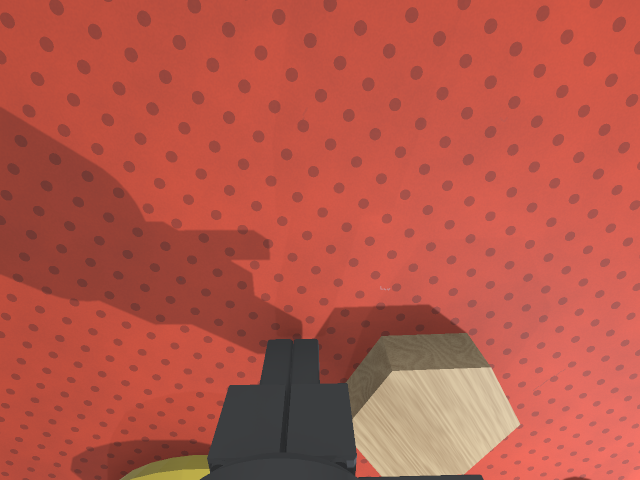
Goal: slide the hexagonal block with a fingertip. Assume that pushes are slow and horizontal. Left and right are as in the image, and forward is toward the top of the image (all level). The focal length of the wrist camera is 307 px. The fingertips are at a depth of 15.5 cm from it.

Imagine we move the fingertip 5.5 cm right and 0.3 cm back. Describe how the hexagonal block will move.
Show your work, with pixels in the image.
The push goes from (293, 355) to (400, 359).
In the image, it goes mostly right.
The center of mass is at (423, 407). Projected to the push's height, it's at (421, 400).
The push's line passes above the center of mass.
Pushing right, above the center of mass, turns it clockwise.
Answer: It slides, and turns clockwise by about 20° (seen from above).

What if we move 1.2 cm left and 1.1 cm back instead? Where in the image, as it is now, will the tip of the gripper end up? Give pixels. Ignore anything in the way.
(270, 372)

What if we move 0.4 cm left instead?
(285, 356)
